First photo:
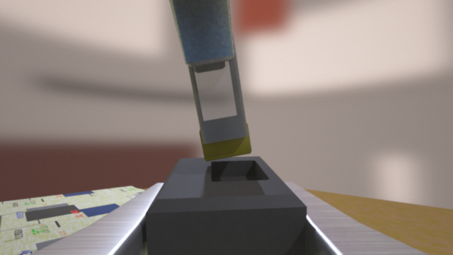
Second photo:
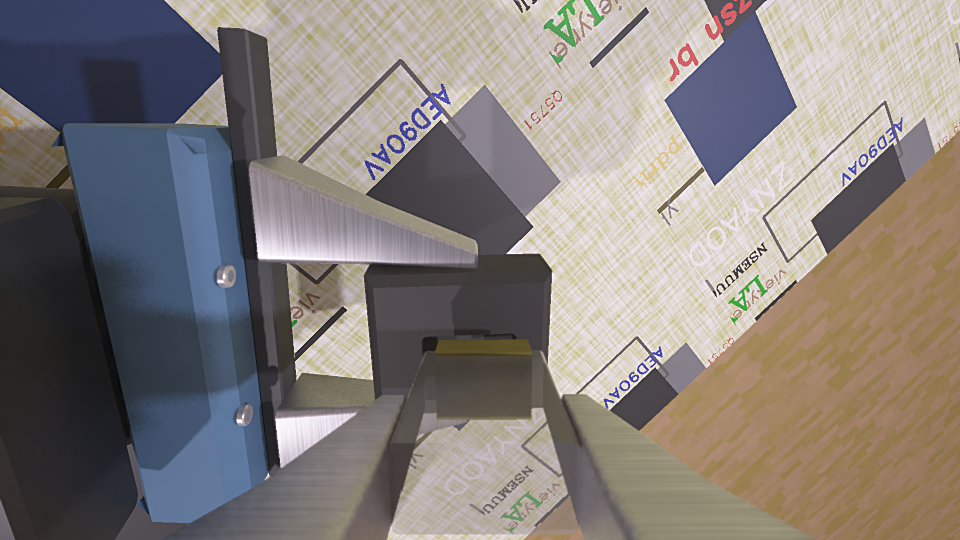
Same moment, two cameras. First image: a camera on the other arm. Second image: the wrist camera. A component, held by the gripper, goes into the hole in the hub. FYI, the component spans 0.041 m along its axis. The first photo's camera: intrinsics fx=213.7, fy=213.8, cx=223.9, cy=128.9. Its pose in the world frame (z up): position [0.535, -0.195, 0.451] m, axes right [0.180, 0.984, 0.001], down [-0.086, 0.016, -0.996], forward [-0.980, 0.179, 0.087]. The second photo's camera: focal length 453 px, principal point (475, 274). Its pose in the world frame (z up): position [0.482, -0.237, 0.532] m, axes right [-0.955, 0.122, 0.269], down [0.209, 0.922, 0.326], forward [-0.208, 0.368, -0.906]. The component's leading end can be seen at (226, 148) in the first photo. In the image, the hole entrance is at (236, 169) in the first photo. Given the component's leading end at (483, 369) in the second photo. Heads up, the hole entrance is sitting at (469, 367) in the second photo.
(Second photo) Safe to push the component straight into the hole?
Not yet. Swing the component's tail end 4 degrees right and 10 degrees away from the camera, pivoting on its tip. Move the component 3 mm left and 3 mm away from the camera. Then guide it straight in.

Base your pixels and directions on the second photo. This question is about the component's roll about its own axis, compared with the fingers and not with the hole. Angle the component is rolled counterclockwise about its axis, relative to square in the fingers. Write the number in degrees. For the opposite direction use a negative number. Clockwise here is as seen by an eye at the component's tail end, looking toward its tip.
0
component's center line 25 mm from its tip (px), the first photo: (213, 72)
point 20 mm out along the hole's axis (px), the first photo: (236, 107)
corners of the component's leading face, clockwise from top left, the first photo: (207, 145), (241, 138), (250, 153), (206, 161)
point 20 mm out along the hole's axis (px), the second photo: (475, 421)
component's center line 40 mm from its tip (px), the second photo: (484, 484)
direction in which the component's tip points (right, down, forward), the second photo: [0.01, -0.16, 0.99]
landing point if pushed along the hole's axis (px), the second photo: (481, 355)
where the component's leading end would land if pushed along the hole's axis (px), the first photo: (226, 167)

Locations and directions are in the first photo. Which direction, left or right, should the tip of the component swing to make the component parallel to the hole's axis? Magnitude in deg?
left, 9 degrees

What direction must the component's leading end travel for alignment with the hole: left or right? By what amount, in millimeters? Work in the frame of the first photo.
right, 3 mm

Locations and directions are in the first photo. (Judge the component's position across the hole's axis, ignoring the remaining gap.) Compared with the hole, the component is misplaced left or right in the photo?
Left
